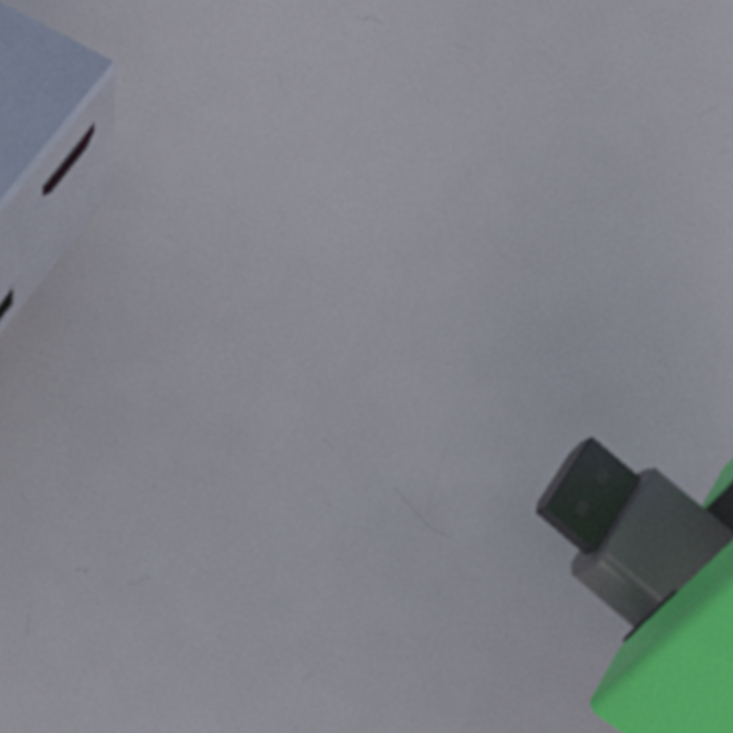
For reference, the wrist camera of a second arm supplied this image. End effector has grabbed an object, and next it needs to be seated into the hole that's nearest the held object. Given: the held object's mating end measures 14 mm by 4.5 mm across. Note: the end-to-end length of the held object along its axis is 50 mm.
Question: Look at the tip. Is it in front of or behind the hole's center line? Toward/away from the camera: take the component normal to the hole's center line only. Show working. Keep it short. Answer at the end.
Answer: Tip at [559, 475], hole at [68, 162]
Gap along the axis ≈ 83.6 mm
Pushed straight in, it lands at [62, 198]
Its miss has a component of 12.3 px away from the viewer
Scale that way ≈ 2.02 px/mm
Offset = 12.3 / 2.02 = 6.1 mm
Answer: behind

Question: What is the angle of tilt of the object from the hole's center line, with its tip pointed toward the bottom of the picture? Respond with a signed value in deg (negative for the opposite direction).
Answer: -12

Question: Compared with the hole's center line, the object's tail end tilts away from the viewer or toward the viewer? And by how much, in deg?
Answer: away, 18°

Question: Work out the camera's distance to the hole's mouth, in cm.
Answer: 31.9 cm

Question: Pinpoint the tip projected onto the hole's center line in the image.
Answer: [576, 440]
